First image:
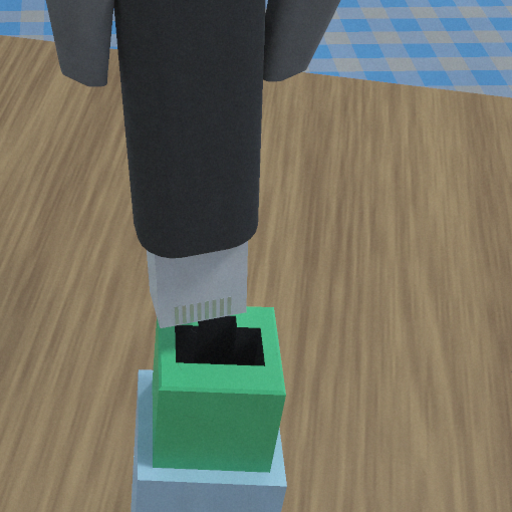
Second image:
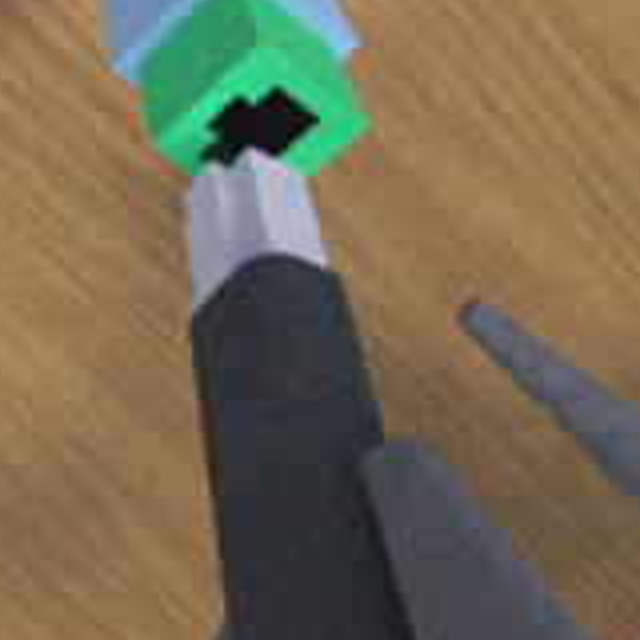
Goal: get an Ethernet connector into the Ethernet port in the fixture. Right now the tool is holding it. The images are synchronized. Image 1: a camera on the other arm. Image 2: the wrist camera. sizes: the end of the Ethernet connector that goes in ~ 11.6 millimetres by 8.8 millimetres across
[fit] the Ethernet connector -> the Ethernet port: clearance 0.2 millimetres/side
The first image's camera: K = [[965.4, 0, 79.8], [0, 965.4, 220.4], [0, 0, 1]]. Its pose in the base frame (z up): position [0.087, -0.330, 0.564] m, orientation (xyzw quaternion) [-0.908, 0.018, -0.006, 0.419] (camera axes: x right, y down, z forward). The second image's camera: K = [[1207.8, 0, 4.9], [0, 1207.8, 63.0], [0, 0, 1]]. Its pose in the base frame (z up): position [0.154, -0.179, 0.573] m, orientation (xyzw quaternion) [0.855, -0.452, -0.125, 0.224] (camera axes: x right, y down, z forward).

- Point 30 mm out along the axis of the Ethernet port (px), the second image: [318, 331]
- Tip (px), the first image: [197, 303]
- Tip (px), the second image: [241, 196]
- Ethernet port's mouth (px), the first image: [219, 345]
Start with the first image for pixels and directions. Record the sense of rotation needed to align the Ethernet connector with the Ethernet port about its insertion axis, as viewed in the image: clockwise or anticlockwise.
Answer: clockwise
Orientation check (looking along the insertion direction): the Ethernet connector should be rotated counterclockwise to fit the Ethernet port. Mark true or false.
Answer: False
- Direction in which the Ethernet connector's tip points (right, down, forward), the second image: [0.02, -0.59, 0.80]
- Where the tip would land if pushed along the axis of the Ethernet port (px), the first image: [193, 340]
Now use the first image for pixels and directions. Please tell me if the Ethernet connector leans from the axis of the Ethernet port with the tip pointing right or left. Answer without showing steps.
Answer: Right
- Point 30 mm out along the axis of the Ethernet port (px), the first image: [241, 173]
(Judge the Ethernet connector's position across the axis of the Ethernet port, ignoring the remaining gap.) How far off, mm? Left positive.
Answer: 3.6 mm
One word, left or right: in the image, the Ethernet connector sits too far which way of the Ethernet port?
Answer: left
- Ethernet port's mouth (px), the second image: [258, 138]
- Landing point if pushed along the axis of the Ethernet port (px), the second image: [231, 155]
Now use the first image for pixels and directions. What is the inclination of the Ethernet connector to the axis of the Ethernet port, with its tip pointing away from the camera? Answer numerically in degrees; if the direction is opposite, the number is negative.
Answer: 5
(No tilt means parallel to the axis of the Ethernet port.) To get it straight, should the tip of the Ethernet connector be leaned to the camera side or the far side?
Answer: Lean it 5° to the camera side.
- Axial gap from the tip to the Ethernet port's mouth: 7.3 mm
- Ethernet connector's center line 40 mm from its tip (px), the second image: [315, 555]
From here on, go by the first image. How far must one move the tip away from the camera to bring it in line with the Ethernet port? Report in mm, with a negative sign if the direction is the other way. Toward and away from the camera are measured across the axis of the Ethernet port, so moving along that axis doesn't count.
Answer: -0.2
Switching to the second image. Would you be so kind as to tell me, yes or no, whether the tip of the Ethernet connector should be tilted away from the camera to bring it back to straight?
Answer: Yes
